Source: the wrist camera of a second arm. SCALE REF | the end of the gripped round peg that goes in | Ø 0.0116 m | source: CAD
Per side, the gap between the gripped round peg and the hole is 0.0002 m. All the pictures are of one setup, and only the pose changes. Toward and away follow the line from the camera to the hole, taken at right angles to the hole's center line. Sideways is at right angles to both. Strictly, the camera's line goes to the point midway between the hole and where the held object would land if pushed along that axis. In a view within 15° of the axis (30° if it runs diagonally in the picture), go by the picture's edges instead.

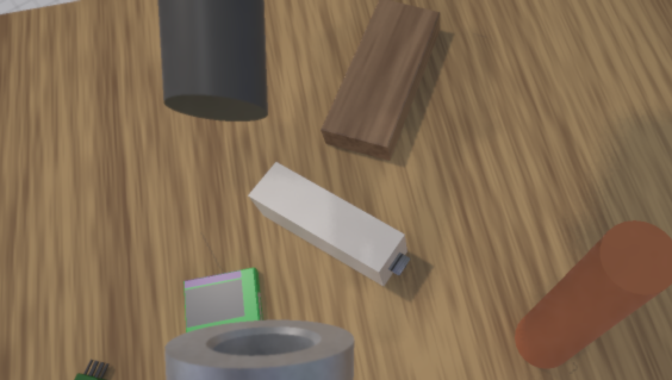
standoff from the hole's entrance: 28.3 mm

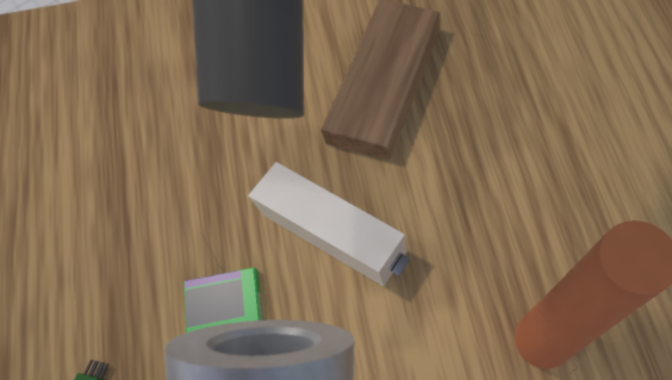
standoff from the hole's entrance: 27.8 mm

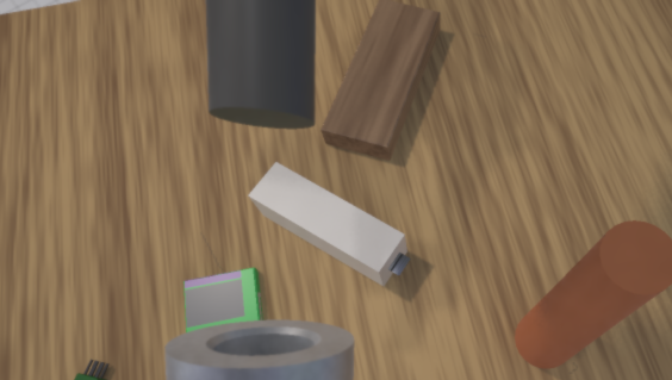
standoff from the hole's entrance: 26.8 mm

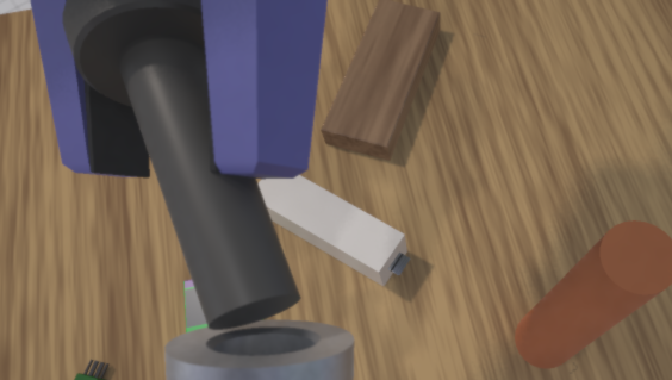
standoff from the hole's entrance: 3.1 mm

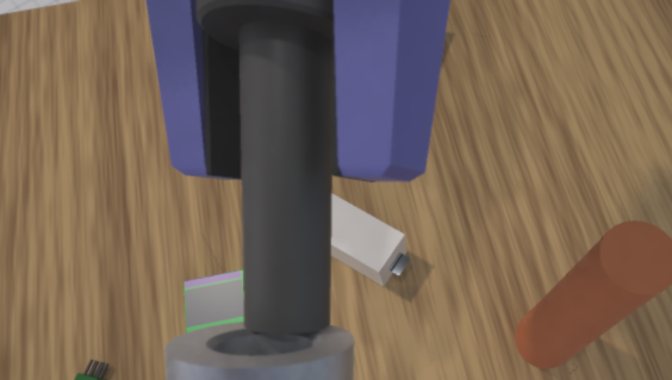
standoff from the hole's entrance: 0.5 mm

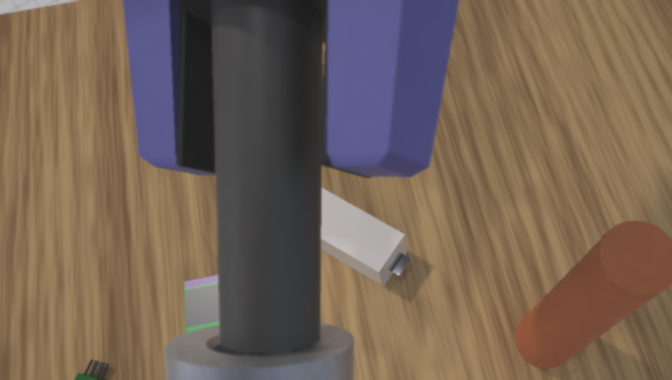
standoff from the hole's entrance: 0.6 mm

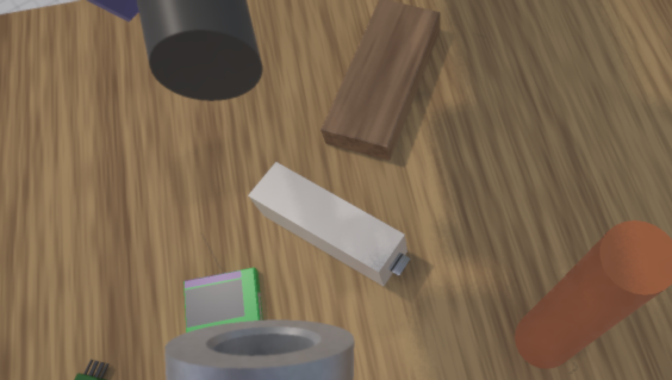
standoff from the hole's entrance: 31.8 mm

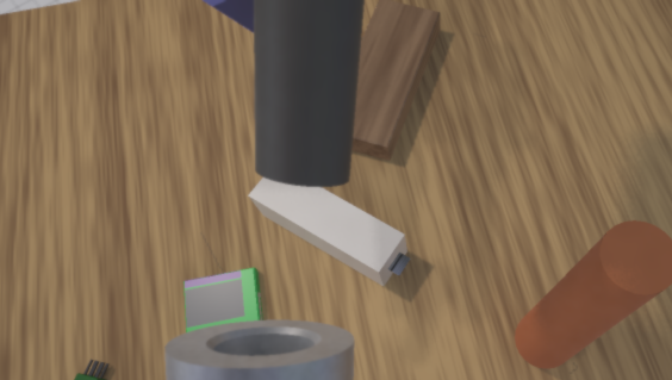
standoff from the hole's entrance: 21.1 mm
